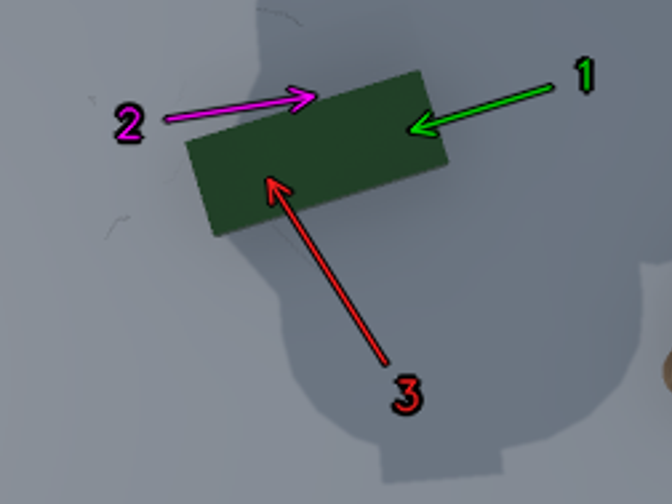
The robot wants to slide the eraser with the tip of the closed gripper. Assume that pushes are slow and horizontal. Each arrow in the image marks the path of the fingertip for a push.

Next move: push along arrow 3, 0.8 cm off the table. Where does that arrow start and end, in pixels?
From (385, 363) to (269, 180)

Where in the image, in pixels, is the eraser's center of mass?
(317, 154)

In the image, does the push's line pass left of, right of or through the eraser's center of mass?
Left of it

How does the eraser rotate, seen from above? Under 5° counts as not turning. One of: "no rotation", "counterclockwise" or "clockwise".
clockwise
